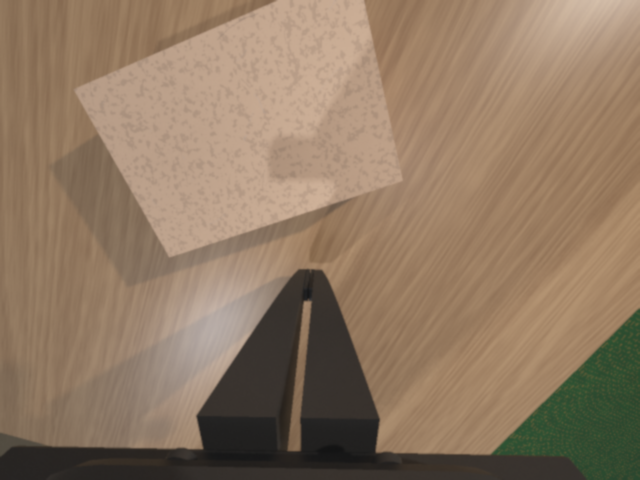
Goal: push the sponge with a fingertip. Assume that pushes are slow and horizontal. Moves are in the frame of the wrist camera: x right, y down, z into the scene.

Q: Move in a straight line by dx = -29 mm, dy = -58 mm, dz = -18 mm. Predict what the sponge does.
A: It slides, and turns clockwise by about 20° (seen from above).
